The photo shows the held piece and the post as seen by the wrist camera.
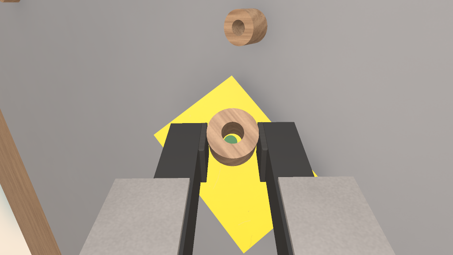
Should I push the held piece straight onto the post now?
Not yet. Tilt the held piece's rear end 6.0° down in the image, pivoting on its leading end. Then guide it straight on.
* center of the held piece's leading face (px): (232, 143)
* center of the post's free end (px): (230, 141)
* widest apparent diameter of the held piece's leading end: 46 px
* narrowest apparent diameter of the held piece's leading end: 45 px
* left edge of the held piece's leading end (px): (209, 143)
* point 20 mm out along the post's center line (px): (230, 133)
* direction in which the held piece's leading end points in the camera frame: [0.01, 0.31, 0.95]

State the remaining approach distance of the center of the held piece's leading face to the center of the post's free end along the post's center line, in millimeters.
Can't tell exactly from nearly end-on: about 0 to 9 mm. A side view would help.
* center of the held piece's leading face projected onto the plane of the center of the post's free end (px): (232, 144)
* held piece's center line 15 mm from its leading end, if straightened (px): (232, 137)
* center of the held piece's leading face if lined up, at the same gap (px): (230, 141)
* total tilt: 6.0°
